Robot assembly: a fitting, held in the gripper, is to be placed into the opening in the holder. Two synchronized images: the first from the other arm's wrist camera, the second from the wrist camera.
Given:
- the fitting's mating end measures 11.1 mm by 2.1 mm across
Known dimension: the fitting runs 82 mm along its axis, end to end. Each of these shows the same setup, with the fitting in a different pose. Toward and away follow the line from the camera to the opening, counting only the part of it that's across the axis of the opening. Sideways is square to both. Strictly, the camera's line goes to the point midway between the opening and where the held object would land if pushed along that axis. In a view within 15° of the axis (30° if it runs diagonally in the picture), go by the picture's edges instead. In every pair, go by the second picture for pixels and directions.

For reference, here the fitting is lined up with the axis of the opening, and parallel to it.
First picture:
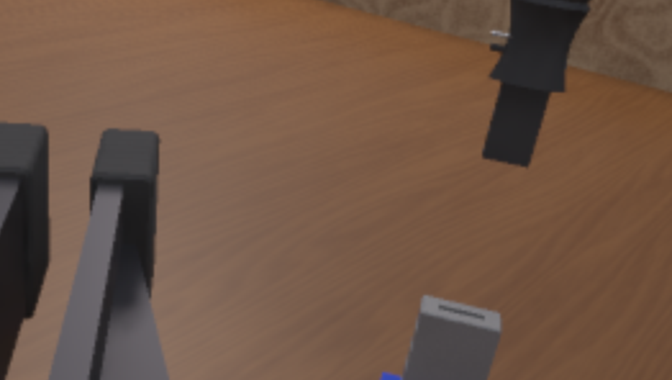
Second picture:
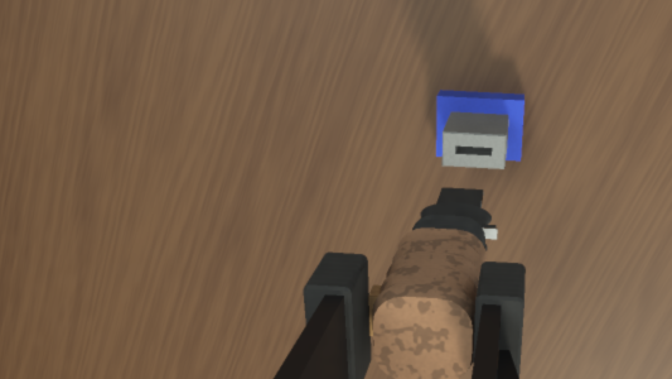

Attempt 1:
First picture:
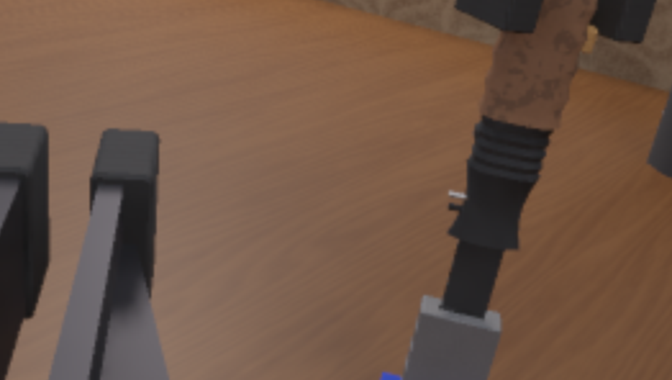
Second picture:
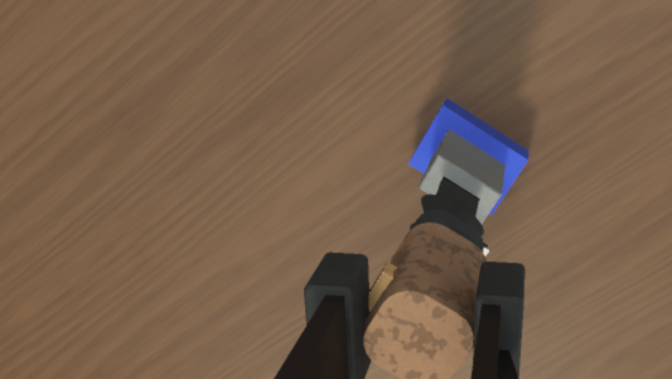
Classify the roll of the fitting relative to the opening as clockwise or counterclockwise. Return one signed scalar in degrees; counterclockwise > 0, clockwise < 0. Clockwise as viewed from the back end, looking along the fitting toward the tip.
0
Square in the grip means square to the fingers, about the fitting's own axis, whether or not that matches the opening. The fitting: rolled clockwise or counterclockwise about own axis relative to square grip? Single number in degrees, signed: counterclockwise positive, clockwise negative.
-30
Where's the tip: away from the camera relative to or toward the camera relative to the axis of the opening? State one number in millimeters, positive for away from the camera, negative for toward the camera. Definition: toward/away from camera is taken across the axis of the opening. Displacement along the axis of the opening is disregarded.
-0.2
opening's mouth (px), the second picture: (459, 191)
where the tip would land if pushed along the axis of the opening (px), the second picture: (459, 190)

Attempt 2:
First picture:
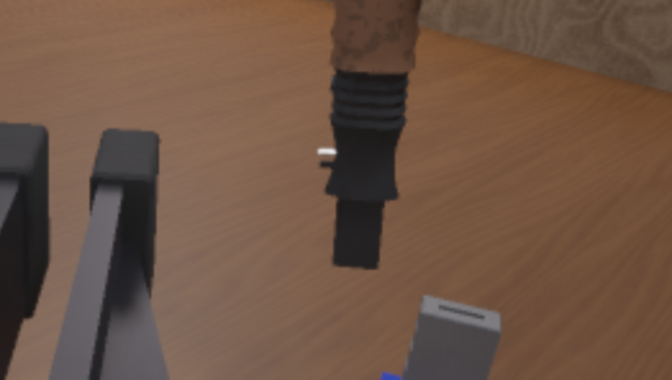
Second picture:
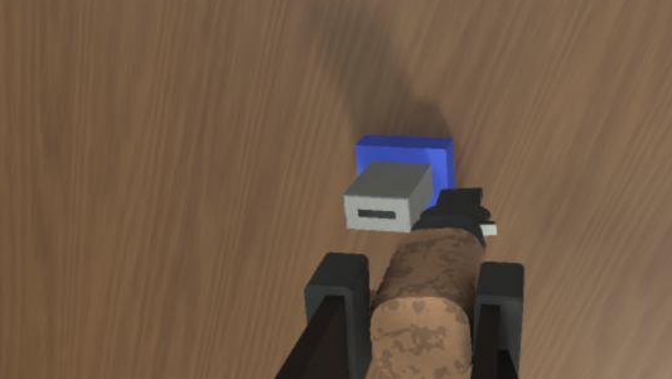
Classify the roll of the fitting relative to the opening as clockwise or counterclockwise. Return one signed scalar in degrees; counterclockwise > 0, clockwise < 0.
3
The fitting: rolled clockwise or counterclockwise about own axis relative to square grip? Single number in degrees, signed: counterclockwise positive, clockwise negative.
6
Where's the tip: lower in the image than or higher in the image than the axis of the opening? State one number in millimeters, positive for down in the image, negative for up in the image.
-13.7
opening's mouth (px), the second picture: (376, 214)
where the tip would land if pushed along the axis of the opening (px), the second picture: (470, 176)

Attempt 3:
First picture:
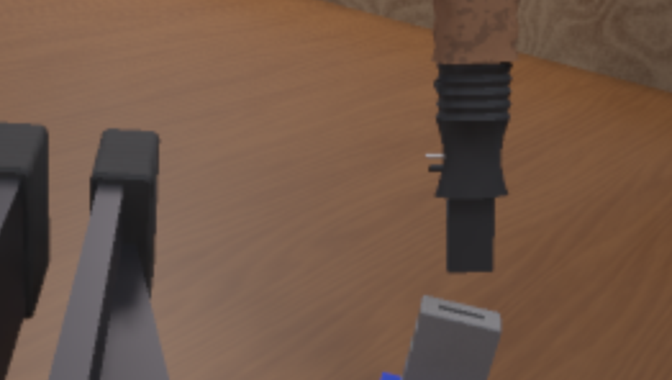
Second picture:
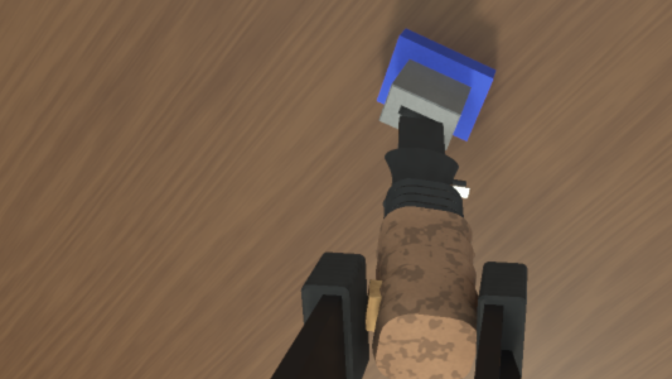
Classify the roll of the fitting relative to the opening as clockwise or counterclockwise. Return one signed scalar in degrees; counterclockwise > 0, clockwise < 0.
10
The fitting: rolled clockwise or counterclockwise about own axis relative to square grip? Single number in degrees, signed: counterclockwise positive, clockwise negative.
-11
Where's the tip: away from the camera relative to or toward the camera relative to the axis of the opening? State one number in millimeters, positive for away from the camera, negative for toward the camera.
-3.8
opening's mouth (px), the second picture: (419, 118)
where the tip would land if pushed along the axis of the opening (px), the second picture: (428, 107)
